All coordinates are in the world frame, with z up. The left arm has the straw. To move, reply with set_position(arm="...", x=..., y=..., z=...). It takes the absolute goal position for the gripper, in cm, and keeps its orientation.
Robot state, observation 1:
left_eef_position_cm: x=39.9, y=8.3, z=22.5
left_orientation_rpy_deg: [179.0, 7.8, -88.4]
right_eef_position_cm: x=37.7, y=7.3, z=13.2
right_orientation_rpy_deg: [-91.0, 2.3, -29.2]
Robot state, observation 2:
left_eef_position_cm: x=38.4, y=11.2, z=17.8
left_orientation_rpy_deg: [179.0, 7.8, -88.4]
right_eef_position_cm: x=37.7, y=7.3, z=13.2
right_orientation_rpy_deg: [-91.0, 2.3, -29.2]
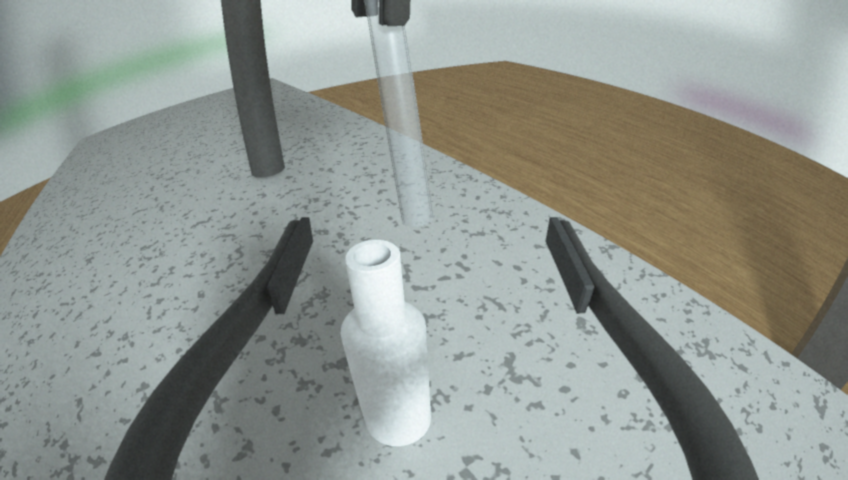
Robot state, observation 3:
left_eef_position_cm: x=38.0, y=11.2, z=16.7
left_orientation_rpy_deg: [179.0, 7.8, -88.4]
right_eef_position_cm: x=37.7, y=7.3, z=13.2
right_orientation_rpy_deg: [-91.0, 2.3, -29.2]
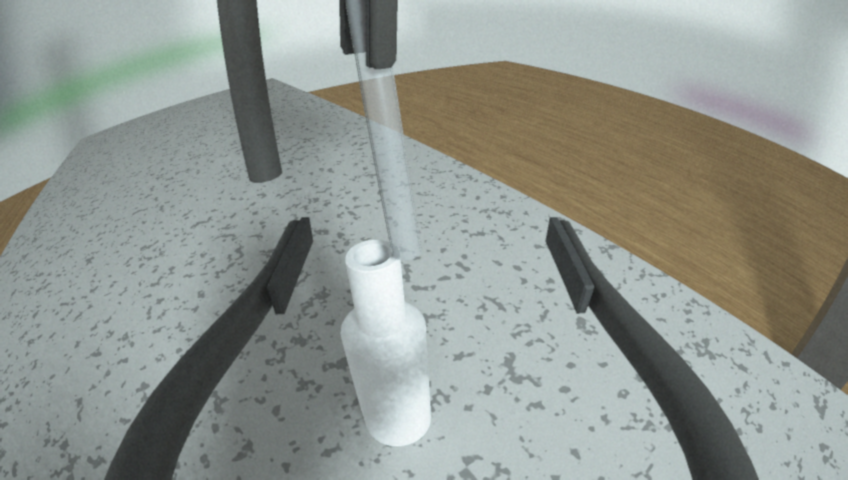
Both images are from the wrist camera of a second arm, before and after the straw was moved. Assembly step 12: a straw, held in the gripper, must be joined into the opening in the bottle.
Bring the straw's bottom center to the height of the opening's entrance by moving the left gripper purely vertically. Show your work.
Now at x=38.0, y=11.2, z=16.7
Move by x=0.0, y=0.0, z=-0.3
x: 38.0 + 0.0 = 38.0
y: 11.2 + 0.0 = 11.2
z: 16.7 - 0.3 = 16.4
Final answer: set_position(arm="left", x=38.0, y=11.2, z=16.4)
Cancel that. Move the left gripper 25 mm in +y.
set_position(arm="left", x=38.0, y=13.7, z=16.7)
